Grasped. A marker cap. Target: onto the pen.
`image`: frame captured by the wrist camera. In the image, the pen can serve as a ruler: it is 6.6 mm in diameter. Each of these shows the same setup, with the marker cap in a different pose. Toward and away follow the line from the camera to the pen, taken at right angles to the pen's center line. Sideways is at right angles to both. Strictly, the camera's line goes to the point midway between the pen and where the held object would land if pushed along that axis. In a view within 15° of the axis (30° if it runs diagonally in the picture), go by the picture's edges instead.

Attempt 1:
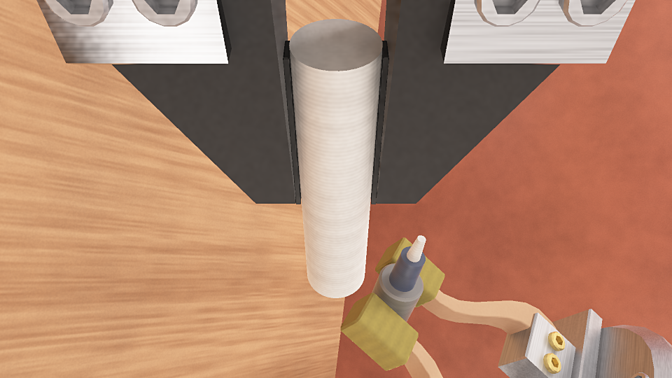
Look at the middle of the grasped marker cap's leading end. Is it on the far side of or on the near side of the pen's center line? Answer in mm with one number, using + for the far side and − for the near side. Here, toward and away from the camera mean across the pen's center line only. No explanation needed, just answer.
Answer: -20.2

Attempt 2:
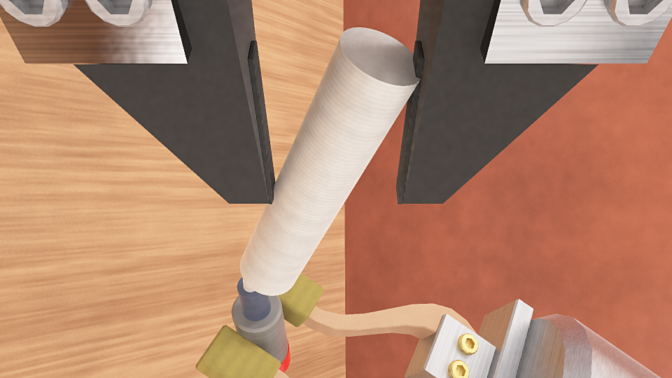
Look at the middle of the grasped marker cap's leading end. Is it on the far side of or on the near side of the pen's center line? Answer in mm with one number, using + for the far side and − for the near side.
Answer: -3.9
